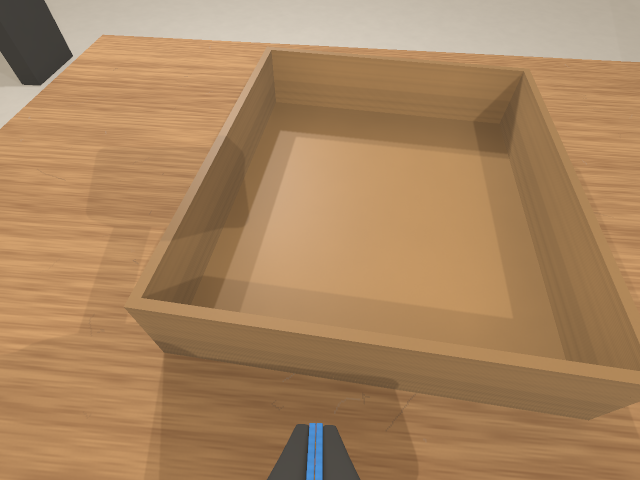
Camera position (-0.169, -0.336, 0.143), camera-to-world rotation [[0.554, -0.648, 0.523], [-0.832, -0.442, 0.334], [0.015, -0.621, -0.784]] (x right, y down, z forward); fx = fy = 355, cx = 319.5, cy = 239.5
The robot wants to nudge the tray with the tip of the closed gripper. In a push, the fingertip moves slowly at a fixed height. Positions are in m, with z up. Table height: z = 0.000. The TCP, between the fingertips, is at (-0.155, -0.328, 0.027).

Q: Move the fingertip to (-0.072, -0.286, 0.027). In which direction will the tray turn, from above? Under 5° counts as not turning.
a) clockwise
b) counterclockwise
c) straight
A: a
